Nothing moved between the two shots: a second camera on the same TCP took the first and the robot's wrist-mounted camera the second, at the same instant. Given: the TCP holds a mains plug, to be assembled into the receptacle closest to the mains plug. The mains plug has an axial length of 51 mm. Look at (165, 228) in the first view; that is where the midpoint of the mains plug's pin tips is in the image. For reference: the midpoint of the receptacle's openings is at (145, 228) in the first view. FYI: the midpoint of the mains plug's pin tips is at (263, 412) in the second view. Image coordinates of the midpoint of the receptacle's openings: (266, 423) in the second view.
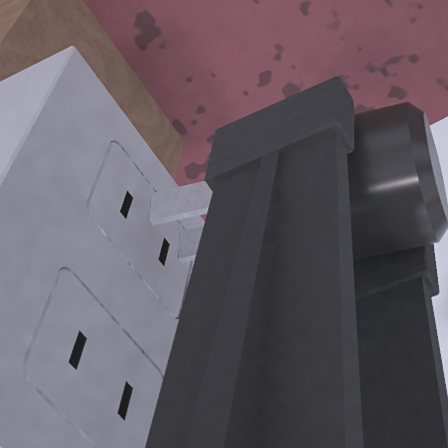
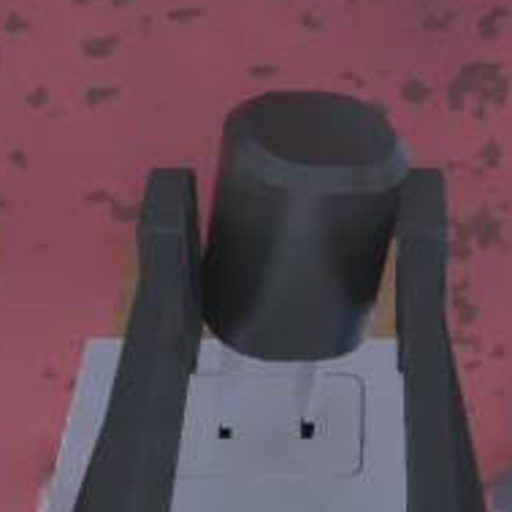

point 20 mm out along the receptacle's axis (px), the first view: (236, 190)
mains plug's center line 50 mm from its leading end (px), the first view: (428, 170)
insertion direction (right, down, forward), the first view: [-0.89, 0.36, 0.27]
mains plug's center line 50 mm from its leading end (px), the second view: (318, 136)
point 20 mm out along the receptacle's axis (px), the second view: (261, 322)
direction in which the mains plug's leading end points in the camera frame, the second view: [-0.19, 0.79, 0.59]
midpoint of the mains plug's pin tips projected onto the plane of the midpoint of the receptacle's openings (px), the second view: (264, 437)
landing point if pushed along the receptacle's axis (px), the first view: (142, 238)

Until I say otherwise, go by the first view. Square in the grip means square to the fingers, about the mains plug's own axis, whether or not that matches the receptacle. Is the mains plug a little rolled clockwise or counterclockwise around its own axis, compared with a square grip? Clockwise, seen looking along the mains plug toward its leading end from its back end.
counterclockwise

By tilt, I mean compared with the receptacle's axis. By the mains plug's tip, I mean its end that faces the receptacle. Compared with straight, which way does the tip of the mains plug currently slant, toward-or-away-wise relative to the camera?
Toward the camera

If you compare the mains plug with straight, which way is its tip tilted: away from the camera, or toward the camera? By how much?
Toward the camera, 5 degrees

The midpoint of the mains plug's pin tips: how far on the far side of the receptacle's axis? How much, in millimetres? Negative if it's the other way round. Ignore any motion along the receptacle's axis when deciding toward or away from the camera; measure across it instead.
-2.9

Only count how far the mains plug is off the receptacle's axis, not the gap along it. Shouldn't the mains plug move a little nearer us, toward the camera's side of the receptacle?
No

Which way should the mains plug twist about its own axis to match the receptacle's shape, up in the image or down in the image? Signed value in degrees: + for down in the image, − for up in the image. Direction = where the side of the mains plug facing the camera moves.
-16

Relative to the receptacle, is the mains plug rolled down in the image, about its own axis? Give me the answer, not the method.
yes

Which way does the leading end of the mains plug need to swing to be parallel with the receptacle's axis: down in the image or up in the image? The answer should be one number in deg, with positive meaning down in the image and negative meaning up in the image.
+10

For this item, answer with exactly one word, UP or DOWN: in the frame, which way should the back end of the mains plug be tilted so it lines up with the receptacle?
UP
